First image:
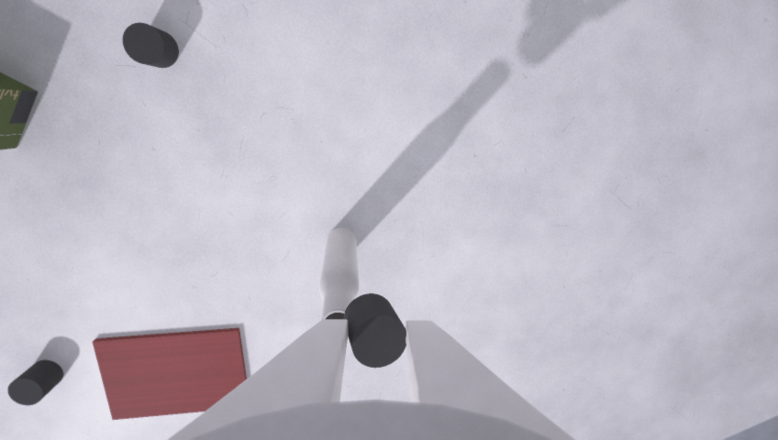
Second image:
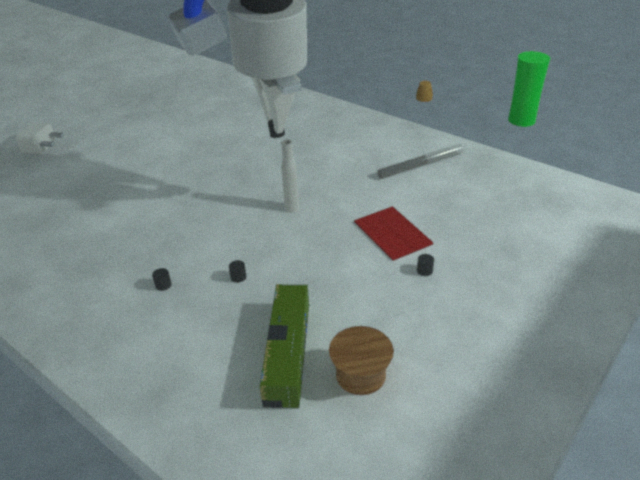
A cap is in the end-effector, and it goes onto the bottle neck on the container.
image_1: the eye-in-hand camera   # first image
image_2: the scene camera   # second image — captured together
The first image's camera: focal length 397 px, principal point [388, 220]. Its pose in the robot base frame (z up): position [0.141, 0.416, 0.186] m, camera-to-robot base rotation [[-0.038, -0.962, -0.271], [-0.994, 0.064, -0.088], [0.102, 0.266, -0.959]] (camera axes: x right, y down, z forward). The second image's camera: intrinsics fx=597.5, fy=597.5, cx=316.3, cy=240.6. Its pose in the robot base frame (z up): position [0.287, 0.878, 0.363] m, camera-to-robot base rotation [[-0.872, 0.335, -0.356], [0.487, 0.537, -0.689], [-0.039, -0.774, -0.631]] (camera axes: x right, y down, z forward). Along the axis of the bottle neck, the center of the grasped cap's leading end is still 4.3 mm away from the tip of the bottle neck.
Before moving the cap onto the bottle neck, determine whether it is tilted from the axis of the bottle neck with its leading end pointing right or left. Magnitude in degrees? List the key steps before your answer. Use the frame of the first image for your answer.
Leading end at [368, 316]
10 mm back along its center line: [376, 333]
If it were straight, that would be at [370, 335]
The difference has a component of 5.8 px right
At about 3.76 px/mm, that's 5.8 / 3.76 = 1.5 mm
Its tail end leans asin(1.5 / 10) = 9° that way, so its leading end points left
Final answer: 9° left
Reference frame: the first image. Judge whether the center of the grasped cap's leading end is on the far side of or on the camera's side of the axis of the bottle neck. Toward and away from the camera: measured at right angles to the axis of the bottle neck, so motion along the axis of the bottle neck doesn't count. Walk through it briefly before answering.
The first image: leading end at [368, 316], bottle neck at [337, 325]
The second image: leading end at [277, 135], bottle neck at [286, 142]
Let g be the gap along the axis, d the offset away from the first image's camera, and s the offset to the right in the first image
s ≈ 9.1 mm
In the first image it looks -2.5 mm out along the axis: 0.5 g + 0.86 d - 0.06 s = -2.5
In the second image it looks 7.0 mm out along the axis: 0.87 g + 0.19 d + 0.46 s = 7.0
Solving: g = 4.3 mm, d = -4.8 mm
Final answer: camera's side
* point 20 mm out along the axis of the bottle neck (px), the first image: [335, 366]
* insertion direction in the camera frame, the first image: [-0.10, -0.27, 0.96]
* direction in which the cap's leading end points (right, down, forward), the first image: [-0.25, -0.22, 0.94]
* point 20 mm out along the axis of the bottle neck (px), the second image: [285, 123]
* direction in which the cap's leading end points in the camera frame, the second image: [0.14, 0.84, 0.53]
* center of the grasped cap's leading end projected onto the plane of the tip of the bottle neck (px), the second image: [278, 139]
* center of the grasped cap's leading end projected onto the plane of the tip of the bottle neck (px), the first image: [367, 309]
